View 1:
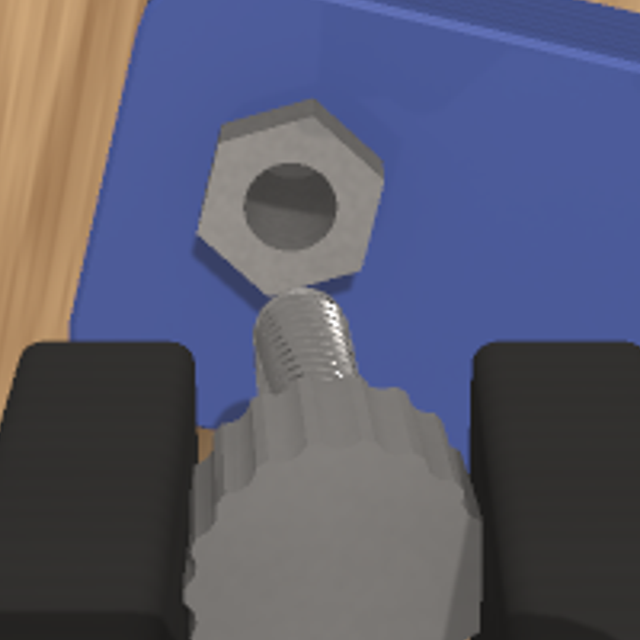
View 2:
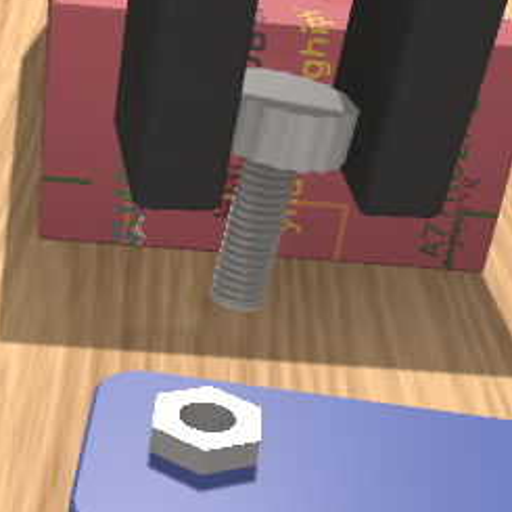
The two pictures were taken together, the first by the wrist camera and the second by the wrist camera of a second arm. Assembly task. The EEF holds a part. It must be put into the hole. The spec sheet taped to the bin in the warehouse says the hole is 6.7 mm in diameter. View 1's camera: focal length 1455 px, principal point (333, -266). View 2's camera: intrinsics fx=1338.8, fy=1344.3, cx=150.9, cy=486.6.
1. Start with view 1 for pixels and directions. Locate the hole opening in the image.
(290, 207)

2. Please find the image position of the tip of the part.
(300, 330)

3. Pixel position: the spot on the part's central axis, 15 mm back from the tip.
(323, 481)

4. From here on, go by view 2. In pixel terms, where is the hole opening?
(207, 417)

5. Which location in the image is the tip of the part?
(235, 299)

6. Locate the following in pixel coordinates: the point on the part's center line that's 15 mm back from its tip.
(269, 166)

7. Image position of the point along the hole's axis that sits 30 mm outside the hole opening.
(246, 165)

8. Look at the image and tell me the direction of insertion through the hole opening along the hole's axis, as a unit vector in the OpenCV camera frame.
[-0.11, 0.82, 0.56]

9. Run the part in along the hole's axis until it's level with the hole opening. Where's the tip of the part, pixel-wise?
(216, 420)

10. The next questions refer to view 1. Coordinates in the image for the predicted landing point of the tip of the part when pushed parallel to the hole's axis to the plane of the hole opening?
(303, 216)

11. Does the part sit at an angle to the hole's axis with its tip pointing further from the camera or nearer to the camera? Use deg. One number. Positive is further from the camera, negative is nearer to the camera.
1.3

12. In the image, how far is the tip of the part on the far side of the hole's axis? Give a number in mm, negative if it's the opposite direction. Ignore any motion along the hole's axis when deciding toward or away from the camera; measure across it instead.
0.7

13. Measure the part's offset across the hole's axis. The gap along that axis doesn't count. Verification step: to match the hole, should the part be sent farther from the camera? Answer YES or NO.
NO

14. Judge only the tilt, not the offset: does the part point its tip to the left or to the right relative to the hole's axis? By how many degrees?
5.5° left

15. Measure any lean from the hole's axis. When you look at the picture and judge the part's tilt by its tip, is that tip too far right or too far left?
The tip is too far left.
